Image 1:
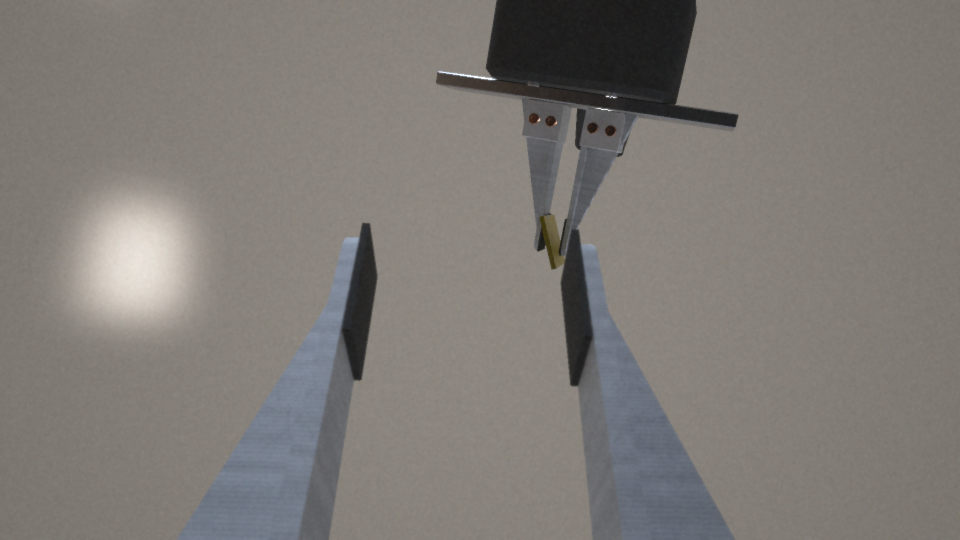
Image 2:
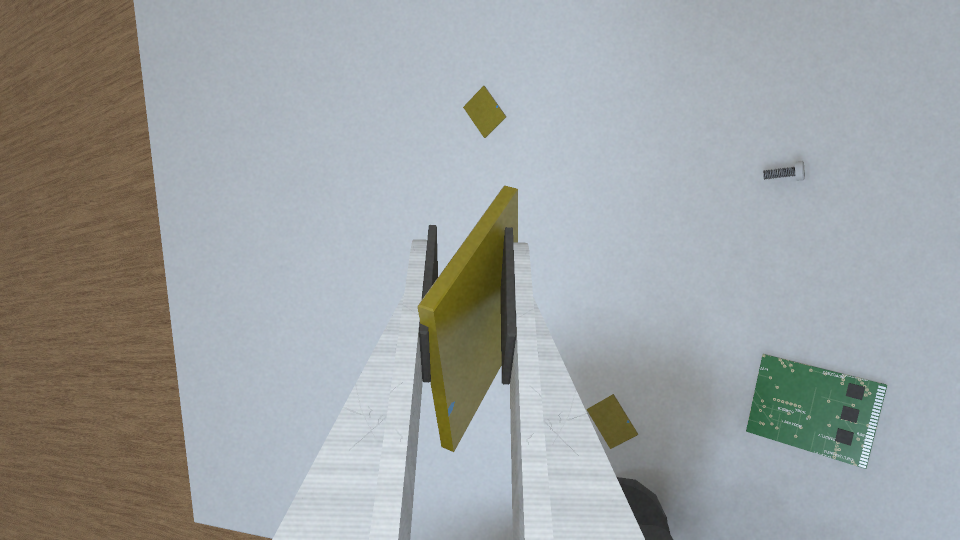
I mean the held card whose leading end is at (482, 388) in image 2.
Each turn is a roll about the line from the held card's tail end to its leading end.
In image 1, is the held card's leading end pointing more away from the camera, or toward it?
Toward
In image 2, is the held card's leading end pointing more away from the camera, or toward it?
Away
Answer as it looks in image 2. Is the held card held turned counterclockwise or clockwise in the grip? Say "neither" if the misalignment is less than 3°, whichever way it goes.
Clockwise
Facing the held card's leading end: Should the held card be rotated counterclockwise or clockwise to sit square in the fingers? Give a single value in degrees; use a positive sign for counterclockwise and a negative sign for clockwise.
-25
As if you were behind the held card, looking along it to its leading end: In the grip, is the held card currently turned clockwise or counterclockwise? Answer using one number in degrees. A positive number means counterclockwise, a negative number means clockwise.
-25
